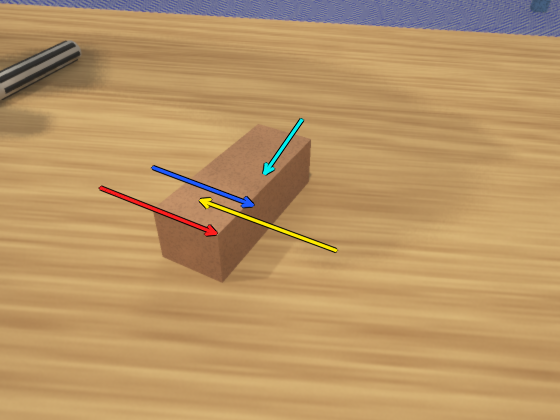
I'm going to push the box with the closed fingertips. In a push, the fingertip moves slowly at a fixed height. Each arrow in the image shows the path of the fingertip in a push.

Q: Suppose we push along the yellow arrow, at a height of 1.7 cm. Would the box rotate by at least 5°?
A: Yes.
